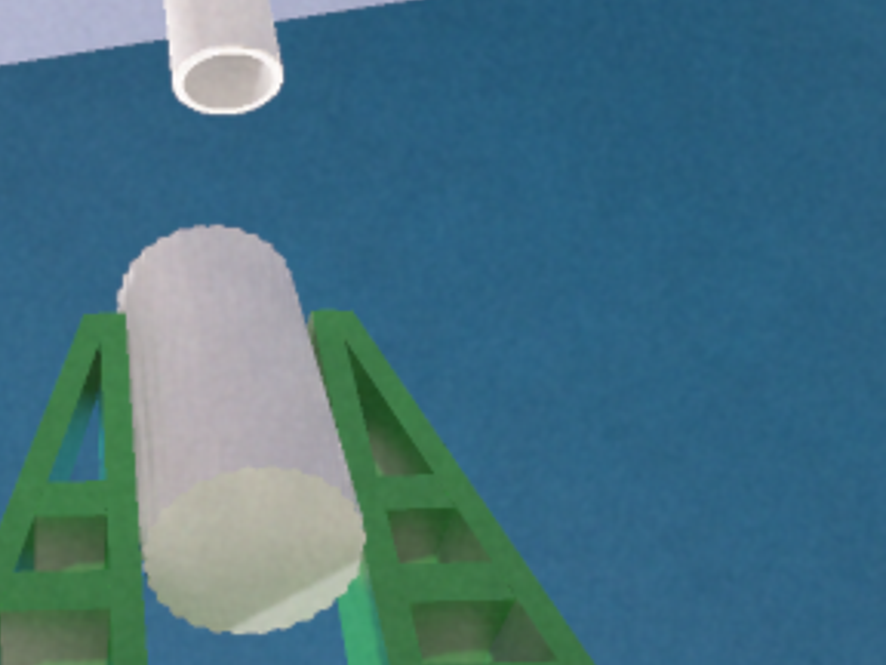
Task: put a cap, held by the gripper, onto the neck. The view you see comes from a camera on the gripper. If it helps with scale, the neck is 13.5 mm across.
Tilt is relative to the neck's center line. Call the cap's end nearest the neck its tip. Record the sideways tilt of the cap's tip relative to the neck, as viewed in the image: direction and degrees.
Left, 4°
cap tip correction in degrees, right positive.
4
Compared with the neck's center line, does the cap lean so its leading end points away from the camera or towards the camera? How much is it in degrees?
away, 19°
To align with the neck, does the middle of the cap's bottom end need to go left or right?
right
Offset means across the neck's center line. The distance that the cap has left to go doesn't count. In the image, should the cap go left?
No
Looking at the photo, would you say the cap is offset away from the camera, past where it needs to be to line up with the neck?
Yes
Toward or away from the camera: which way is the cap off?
Away from the camera
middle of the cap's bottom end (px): (205, 298)
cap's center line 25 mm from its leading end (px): (249, 524)
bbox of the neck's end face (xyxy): [173, 46, 283, 115]
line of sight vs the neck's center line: 54°
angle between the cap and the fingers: 16°
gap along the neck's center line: 25 mm
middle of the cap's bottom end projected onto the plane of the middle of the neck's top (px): (183, 94)
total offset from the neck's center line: 6 mm
